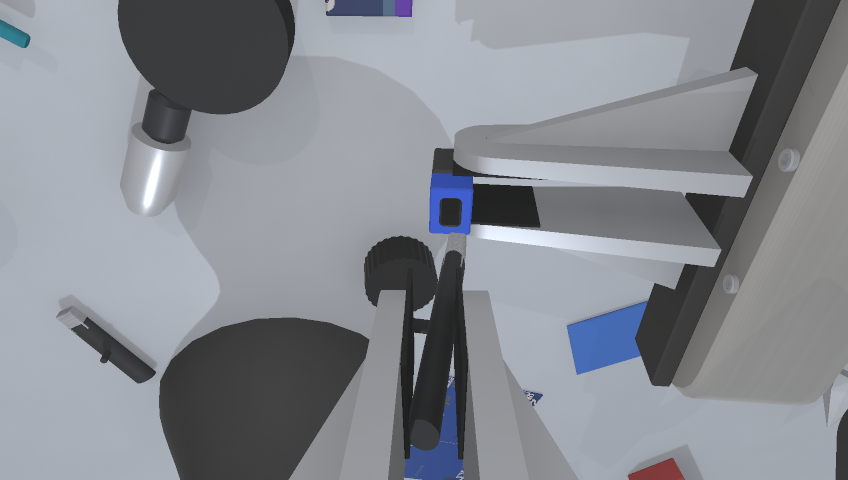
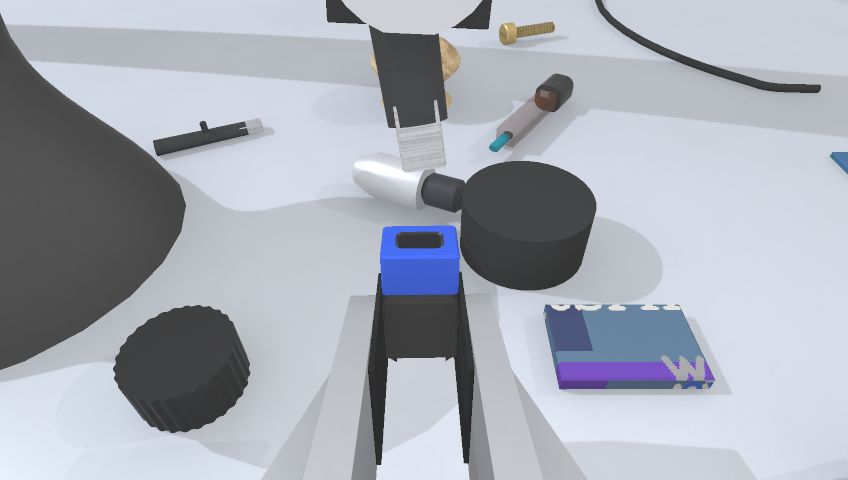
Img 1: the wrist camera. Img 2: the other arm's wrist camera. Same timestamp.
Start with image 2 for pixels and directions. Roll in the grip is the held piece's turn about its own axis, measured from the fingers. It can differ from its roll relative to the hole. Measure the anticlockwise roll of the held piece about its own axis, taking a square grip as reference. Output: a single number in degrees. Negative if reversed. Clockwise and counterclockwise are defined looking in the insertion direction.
1
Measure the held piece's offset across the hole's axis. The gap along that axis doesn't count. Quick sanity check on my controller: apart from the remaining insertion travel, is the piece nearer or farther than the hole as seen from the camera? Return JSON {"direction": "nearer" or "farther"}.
{"direction": "nearer"}
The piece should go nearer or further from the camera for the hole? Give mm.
Further, 1.8 mm.
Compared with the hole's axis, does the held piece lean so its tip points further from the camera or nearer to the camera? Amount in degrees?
6° nearer
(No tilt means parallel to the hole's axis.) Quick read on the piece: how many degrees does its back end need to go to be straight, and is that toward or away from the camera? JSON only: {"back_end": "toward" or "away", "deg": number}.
{"back_end": "toward", "deg": 6}
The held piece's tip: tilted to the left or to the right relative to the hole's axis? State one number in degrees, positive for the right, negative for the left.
8
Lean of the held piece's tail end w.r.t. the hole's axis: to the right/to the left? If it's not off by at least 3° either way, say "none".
left
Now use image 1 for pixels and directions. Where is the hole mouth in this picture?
(450,212)
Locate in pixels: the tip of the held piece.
(457,243)
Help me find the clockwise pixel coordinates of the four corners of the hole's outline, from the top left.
(441,198), (461,199), (459,226), (440,225)
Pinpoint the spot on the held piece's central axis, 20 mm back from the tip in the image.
(444,316)
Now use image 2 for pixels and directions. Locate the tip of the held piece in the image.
(424,166)
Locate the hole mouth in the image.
(419,239)
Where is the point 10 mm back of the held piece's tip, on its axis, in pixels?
(414,98)
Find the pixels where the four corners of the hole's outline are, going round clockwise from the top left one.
(397,232), (441,232), (442,247), (396,247)
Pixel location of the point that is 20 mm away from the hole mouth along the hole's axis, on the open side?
(418,123)
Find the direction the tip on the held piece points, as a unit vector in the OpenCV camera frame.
[0.14, 0.89, 0.43]
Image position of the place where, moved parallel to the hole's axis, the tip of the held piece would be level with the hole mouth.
(424,245)
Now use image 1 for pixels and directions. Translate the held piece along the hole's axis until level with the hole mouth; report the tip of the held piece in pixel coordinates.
(458,209)
